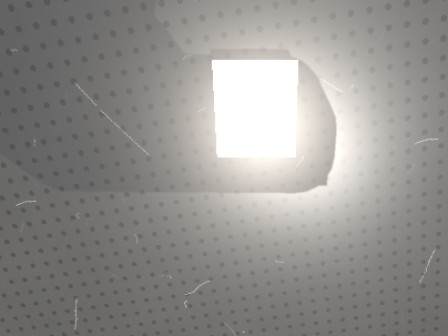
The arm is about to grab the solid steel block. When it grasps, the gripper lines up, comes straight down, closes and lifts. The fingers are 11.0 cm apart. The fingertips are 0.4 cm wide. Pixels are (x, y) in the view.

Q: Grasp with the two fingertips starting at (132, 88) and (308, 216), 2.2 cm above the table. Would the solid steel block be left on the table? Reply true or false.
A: true
